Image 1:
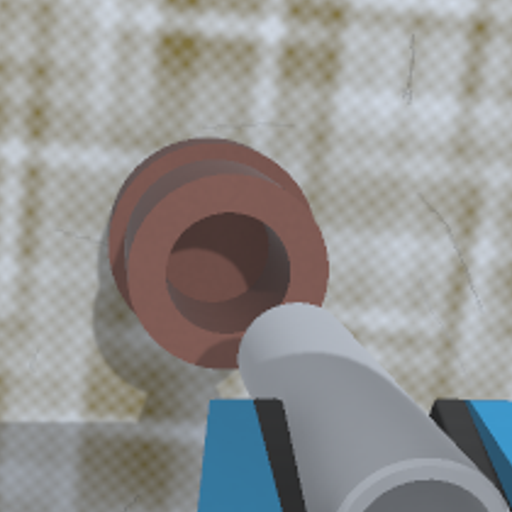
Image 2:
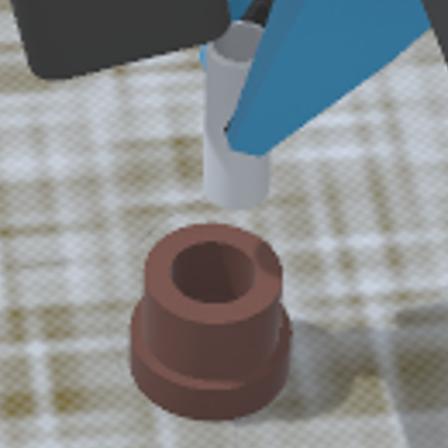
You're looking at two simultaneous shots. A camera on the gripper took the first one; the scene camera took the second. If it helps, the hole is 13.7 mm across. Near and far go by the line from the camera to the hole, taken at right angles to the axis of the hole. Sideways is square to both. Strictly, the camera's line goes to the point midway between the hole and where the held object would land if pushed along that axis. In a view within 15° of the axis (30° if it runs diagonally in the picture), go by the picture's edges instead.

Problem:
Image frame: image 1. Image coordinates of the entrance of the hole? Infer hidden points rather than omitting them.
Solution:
(228, 273)
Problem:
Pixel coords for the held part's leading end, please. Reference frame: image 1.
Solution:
(294, 357)
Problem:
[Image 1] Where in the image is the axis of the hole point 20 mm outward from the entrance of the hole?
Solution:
(262, 334)
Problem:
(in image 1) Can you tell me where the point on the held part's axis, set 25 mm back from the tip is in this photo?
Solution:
(389, 498)
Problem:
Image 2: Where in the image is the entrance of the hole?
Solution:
(213, 272)
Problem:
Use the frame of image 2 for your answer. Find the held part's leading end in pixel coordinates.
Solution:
(236, 186)
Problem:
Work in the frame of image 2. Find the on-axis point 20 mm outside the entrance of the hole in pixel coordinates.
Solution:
(217, 182)
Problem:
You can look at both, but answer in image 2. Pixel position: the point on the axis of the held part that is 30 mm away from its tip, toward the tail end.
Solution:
(240, 45)
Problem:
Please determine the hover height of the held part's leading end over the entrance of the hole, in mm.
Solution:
14.4 mm
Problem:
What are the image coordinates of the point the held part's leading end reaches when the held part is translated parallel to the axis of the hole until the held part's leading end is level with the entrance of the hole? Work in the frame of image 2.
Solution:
(233, 250)
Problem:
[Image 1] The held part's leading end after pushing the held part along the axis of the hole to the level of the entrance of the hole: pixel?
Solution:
(265, 310)
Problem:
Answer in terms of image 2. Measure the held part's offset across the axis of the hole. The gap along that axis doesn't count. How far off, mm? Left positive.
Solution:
-3.0 mm
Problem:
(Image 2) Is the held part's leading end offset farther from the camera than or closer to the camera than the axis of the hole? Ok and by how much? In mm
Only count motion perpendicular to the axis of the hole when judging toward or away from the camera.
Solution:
Farther, 5.1 mm
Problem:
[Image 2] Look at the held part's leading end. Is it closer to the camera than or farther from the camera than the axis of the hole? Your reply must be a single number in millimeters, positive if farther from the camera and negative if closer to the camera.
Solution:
5.1
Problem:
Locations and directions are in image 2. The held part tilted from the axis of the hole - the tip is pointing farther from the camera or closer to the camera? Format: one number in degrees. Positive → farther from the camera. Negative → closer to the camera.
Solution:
-0.3
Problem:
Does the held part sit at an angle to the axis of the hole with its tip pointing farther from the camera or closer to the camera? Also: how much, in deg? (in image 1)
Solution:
Farther, 0.2°
